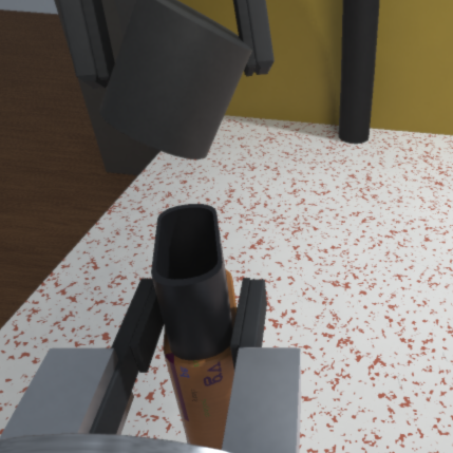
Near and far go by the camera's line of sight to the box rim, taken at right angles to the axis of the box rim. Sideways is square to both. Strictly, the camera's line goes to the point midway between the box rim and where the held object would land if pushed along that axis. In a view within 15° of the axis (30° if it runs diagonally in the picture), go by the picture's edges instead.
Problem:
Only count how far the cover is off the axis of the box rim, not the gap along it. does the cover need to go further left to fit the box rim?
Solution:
no

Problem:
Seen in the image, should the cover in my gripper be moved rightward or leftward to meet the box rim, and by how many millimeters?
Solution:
Rightward, 0.9 mm

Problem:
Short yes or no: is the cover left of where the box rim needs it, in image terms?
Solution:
Yes

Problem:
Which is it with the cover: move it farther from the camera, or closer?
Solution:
Move it closer to the camera, 2.7 mm.

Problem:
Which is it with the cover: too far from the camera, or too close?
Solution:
Too far from the camera, 2.7 mm.

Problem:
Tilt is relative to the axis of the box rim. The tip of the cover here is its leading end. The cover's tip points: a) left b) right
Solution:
a
